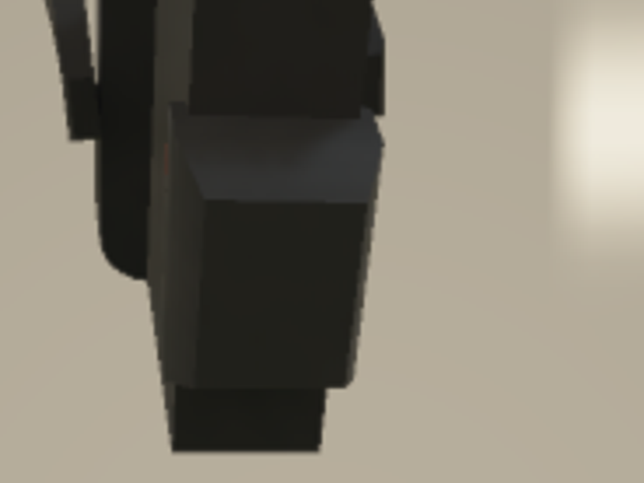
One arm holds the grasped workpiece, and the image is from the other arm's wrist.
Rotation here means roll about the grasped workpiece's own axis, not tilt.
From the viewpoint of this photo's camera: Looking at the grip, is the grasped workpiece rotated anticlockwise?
No
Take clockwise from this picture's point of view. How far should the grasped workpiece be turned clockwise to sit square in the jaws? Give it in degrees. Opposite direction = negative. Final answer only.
-7
